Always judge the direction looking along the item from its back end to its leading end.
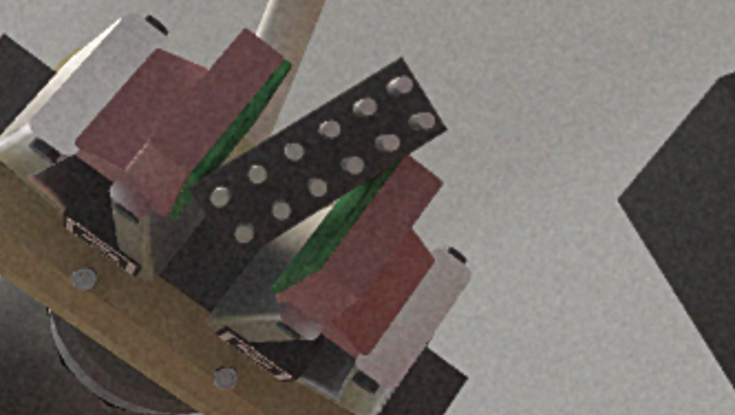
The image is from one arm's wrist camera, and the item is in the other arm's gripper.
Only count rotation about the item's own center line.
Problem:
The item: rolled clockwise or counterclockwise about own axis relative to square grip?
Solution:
counterclockwise
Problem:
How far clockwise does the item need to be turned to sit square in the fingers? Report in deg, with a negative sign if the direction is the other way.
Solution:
19.6
